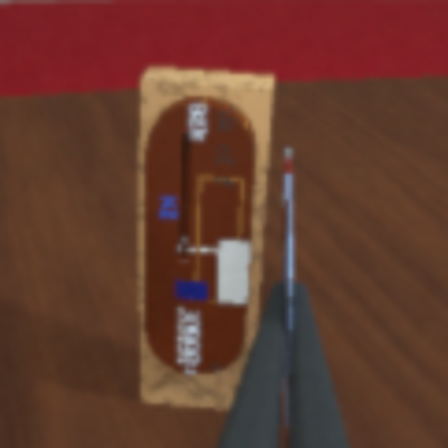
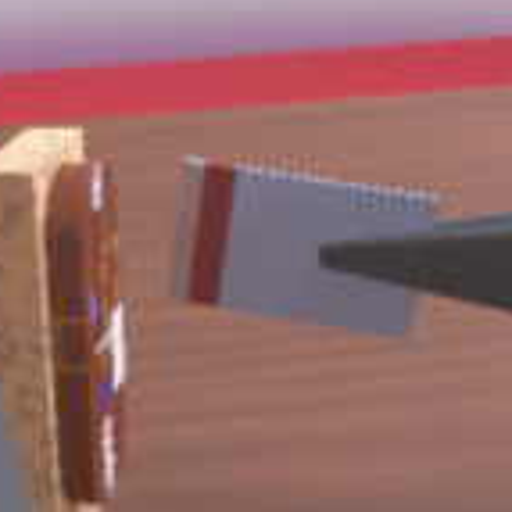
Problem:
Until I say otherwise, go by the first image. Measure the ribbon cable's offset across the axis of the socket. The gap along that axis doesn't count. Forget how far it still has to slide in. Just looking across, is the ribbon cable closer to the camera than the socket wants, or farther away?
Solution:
closer
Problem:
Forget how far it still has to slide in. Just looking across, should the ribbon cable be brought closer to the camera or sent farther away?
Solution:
farther away
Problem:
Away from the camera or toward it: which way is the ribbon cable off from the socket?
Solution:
toward
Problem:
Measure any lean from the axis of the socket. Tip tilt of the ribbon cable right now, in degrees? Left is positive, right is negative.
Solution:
+3°
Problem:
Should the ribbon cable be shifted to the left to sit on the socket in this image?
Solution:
Yes
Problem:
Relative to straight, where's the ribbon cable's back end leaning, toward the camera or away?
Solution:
It's leaning away from the camera.
